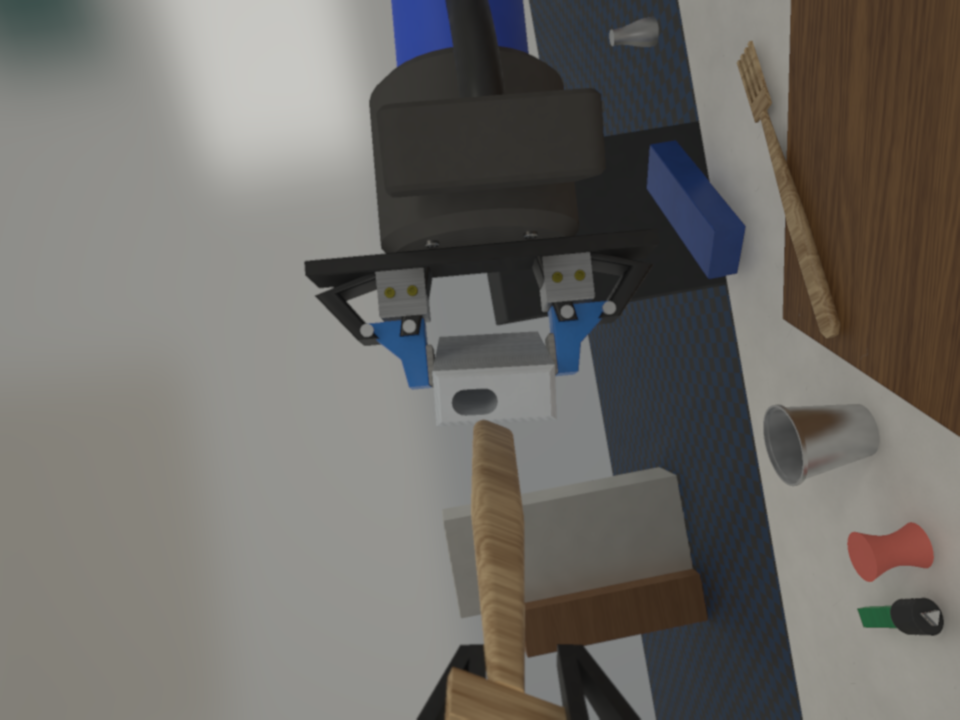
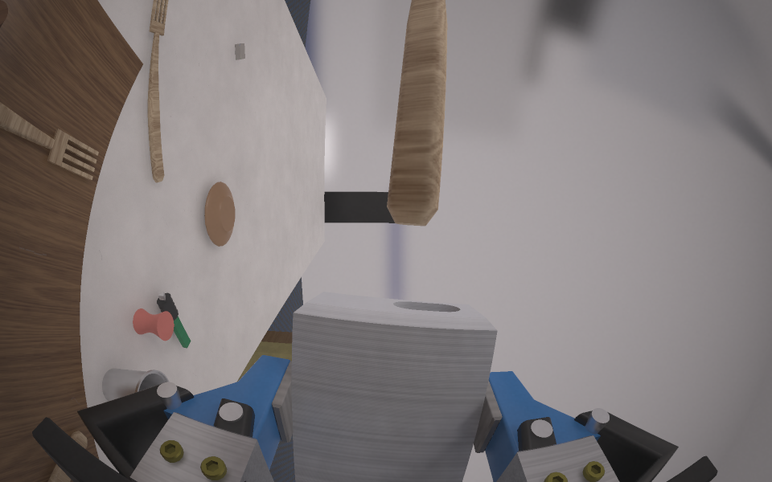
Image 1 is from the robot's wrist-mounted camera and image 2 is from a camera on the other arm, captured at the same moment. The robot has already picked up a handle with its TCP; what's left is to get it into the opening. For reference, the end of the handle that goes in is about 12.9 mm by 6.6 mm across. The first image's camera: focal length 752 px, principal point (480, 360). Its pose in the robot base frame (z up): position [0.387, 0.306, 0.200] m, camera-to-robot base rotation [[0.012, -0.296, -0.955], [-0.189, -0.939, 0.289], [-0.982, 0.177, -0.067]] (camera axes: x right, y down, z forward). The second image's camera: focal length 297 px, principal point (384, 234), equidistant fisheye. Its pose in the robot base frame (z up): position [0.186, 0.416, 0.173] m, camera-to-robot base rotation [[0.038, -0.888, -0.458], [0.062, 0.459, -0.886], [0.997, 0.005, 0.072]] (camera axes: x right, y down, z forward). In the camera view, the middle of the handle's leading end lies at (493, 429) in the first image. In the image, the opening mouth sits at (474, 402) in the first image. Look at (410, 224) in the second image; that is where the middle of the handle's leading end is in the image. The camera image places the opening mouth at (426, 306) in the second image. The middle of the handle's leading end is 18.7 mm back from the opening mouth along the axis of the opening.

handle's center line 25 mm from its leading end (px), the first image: (494, 458)
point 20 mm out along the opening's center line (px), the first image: (475, 419)
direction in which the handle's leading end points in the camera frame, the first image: [0.00, -0.23, 0.97]
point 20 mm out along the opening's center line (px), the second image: (435, 219)
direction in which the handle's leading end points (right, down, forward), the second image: [-0.11, 0.99, -0.06]
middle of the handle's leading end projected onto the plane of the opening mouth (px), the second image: (403, 301)
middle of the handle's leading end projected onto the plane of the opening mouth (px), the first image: (491, 412)

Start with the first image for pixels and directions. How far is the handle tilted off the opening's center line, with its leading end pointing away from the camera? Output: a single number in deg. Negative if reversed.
-1

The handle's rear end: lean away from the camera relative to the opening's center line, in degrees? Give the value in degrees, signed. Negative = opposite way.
1

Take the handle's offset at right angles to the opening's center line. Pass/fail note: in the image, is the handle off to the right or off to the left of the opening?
Off to the right

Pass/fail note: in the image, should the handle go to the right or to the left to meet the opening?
To the left

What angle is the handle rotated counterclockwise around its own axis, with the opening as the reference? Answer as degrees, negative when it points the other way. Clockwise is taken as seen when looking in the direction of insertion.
-26

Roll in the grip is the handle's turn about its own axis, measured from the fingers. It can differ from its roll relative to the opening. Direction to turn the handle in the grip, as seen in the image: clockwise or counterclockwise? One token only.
counterclockwise

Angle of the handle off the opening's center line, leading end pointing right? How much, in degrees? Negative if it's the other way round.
1

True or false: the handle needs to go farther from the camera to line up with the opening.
False
